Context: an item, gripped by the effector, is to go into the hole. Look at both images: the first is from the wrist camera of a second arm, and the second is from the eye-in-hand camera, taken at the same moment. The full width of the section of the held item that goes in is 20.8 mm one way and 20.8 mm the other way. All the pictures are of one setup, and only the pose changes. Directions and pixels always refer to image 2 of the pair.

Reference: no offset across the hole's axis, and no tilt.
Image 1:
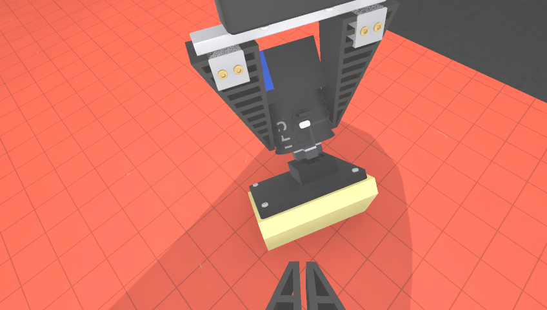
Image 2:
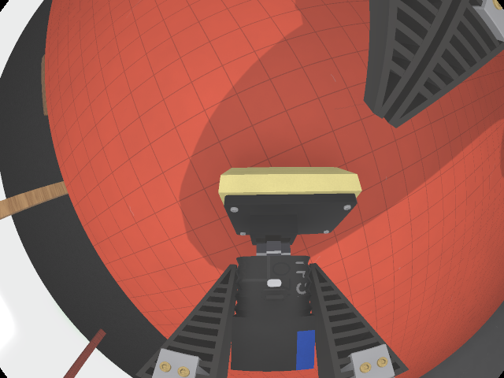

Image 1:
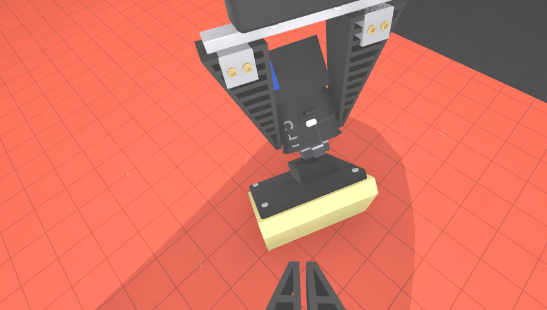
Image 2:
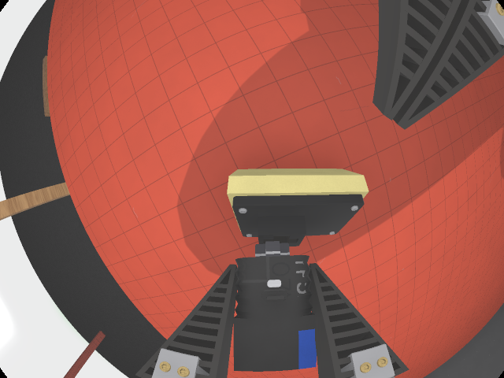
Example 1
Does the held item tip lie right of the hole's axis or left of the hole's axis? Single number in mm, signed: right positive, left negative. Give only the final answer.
-5.6
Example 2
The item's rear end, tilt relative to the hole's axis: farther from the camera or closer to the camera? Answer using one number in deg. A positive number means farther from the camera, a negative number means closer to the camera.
2
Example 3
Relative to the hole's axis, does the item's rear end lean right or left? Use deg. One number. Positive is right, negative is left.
2
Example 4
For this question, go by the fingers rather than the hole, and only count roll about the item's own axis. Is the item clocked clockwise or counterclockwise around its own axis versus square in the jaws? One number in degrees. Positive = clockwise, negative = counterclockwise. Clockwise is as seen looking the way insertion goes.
0
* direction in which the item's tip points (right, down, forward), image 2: [-0.01, -0.87, 0.49]
